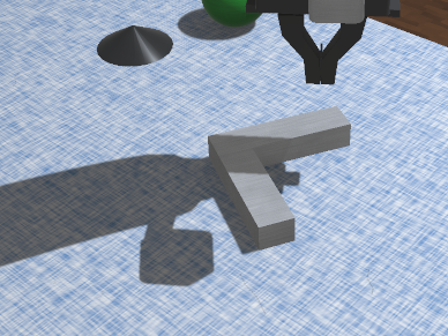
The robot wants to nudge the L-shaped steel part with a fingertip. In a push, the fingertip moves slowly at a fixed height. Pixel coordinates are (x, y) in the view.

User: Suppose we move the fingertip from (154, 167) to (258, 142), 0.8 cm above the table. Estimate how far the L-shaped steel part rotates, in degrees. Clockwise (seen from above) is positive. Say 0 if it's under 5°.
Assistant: 34
